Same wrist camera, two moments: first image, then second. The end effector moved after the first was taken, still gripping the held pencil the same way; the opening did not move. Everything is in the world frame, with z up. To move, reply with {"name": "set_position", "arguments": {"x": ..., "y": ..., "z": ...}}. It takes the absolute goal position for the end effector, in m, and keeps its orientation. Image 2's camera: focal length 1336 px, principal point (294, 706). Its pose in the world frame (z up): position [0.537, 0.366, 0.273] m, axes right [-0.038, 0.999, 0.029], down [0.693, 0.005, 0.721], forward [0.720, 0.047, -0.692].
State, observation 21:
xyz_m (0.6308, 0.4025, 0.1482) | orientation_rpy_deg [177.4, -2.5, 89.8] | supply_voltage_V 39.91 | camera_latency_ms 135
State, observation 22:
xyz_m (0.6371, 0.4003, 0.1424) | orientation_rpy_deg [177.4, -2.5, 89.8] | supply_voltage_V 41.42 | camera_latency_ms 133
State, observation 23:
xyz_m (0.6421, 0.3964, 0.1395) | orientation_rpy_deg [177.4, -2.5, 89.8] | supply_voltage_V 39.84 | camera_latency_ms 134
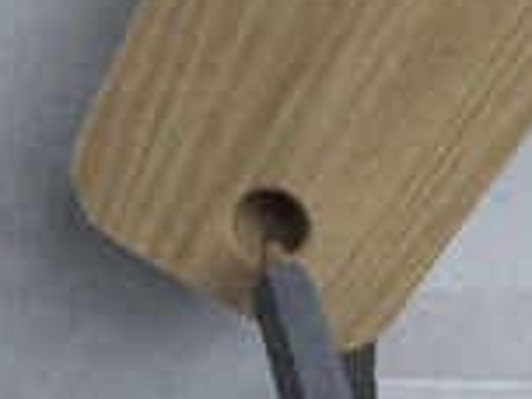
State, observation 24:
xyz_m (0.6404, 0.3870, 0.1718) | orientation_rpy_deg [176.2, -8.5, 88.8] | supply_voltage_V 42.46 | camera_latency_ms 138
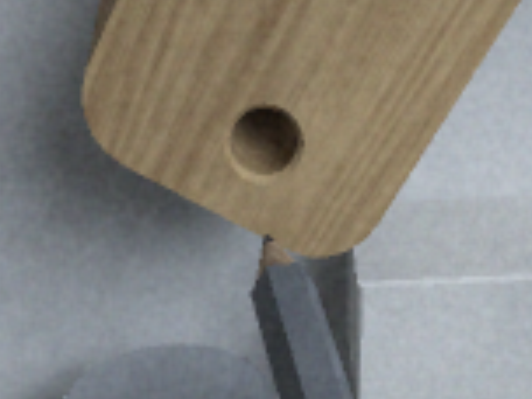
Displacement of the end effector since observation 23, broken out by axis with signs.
(-0.0017, -0.0094, 0.0323)
